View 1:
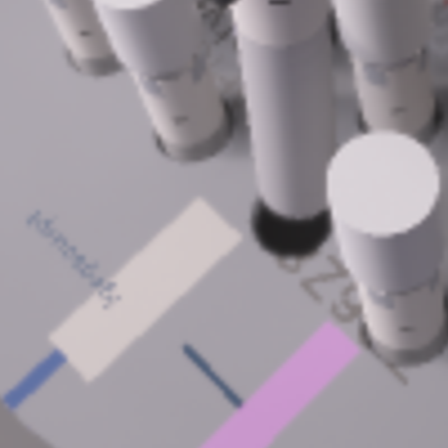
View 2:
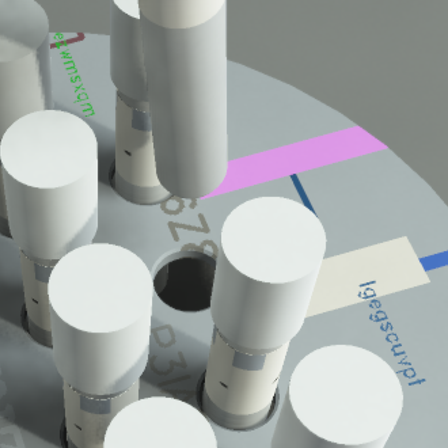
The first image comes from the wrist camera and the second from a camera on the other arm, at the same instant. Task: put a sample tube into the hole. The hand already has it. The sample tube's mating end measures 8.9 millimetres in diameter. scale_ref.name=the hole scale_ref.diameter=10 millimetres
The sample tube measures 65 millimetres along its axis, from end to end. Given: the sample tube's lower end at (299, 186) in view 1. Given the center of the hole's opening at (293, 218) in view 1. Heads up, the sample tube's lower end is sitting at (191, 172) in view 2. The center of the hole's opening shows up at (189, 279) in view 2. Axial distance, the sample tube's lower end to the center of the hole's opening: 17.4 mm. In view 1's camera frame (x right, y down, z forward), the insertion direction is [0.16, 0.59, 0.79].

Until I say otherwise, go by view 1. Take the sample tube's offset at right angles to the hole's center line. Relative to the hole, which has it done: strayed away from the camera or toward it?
toward

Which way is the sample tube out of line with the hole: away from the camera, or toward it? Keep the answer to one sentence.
It is out of line toward the camera.

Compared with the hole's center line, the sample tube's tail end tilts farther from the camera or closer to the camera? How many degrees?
farther, 4°

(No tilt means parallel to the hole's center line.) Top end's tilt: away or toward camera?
away

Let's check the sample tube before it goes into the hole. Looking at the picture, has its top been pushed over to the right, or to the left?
Right
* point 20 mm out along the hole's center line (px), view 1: (270, 141)
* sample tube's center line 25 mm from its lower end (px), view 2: (184, 39)
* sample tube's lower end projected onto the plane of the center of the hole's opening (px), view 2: (183, 248)
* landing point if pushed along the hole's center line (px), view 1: (317, 250)

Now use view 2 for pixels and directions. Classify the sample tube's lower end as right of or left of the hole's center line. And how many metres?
left, 0.0013 m

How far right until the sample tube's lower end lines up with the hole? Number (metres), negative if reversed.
0.0013
